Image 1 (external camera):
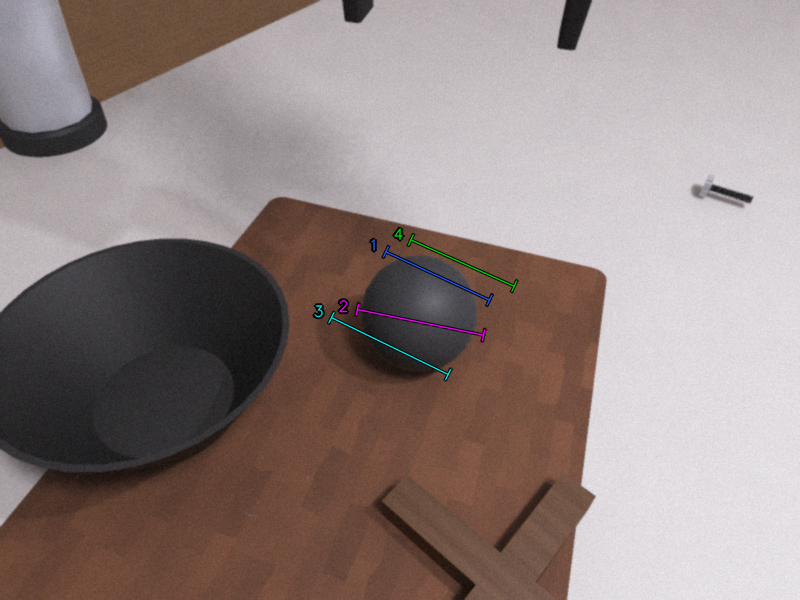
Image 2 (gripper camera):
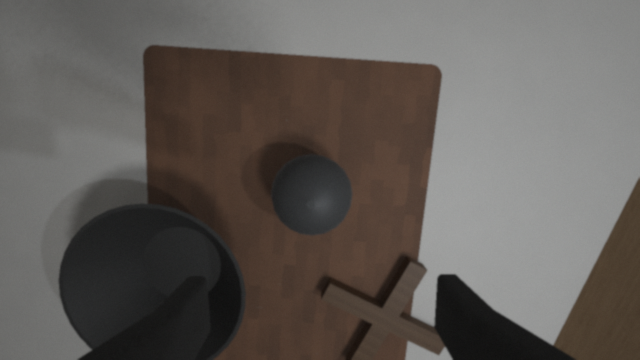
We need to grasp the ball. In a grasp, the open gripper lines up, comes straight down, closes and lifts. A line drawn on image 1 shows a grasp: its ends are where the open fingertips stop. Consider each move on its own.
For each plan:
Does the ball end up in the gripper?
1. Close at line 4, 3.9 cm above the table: No.
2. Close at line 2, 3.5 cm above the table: Yes.
